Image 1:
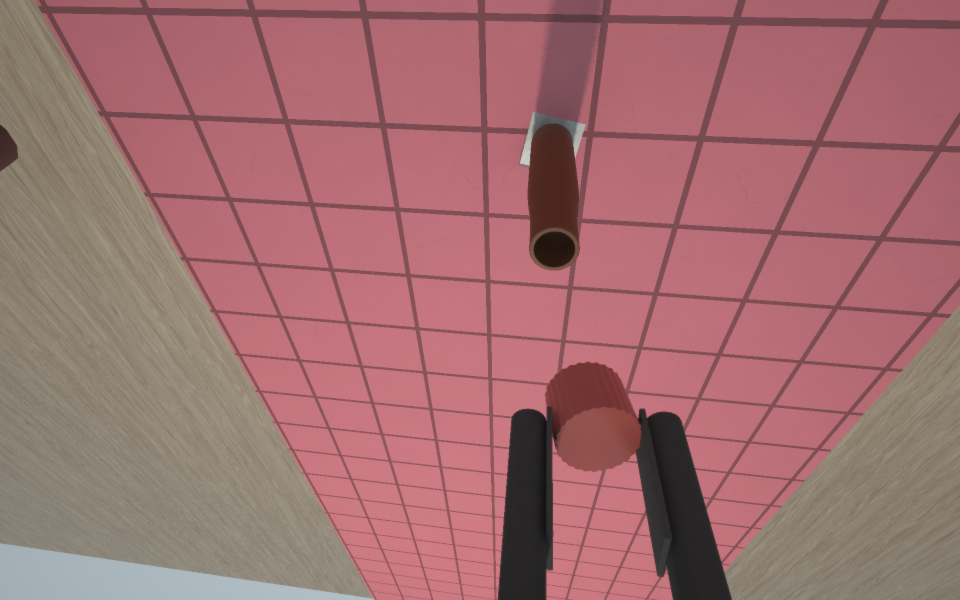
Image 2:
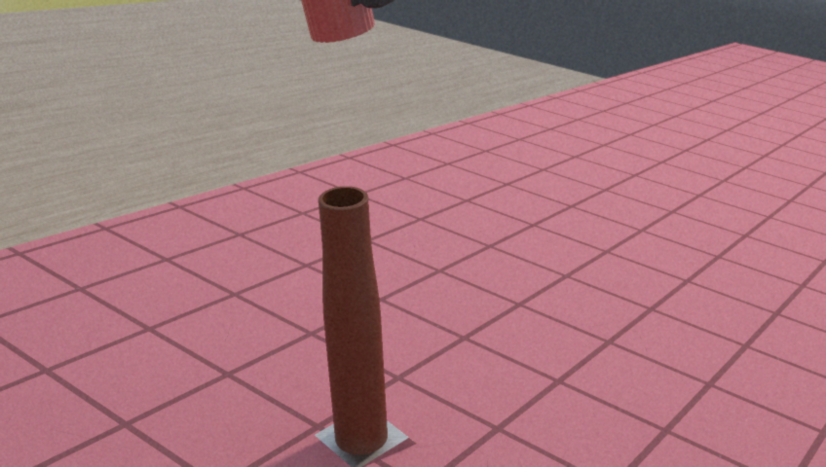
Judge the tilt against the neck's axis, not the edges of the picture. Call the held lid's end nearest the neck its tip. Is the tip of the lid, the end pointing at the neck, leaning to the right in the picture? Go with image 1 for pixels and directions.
No
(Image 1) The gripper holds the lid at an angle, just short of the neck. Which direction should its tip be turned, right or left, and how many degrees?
Right, 8.5 degrees
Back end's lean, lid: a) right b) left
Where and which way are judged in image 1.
a
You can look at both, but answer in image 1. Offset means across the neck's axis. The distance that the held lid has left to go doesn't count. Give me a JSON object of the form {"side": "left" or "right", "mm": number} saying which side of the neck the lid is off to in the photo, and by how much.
{"side": "right", "mm": 6.8}
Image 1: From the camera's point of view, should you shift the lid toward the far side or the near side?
The near side
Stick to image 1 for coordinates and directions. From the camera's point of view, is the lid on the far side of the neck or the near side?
The far side
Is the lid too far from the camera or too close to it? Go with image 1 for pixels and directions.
Too far from the camera, by 16.5 mm.
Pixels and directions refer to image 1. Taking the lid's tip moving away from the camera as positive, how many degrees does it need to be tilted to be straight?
-4.5°
